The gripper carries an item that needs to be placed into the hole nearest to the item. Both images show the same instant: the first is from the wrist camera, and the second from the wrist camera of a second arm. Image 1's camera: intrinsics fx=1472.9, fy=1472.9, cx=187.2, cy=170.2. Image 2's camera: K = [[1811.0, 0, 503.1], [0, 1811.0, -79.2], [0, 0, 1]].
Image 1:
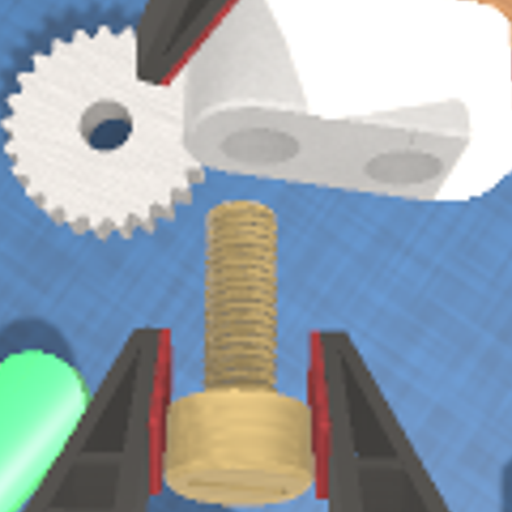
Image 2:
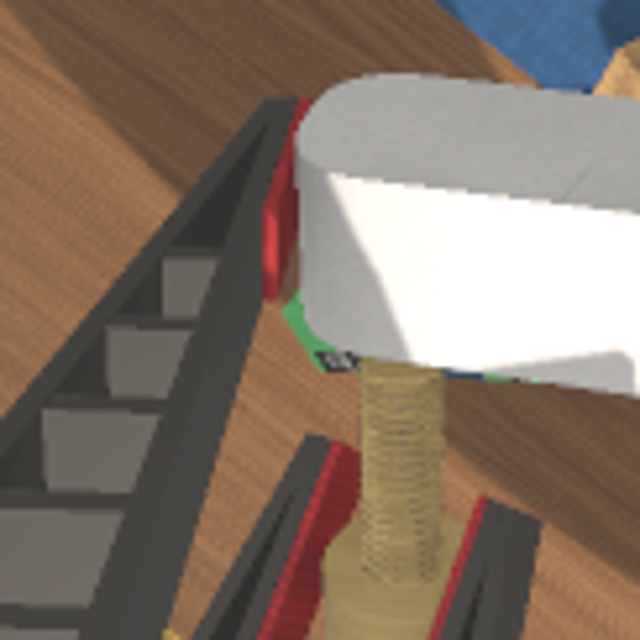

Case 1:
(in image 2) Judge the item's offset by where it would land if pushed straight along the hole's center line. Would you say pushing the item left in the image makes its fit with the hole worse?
Yes
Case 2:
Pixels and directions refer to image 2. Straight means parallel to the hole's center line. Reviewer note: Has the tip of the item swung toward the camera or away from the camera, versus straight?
The tip has swung 2° away from the camera.
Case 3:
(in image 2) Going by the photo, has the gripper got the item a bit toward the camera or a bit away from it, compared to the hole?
A bit away from the camera, 2.0 mm.
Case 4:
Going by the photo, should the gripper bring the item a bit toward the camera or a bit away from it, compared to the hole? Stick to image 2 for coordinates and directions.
A bit toward the camera, 2.0 mm.
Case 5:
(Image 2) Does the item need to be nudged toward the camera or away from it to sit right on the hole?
Toward it
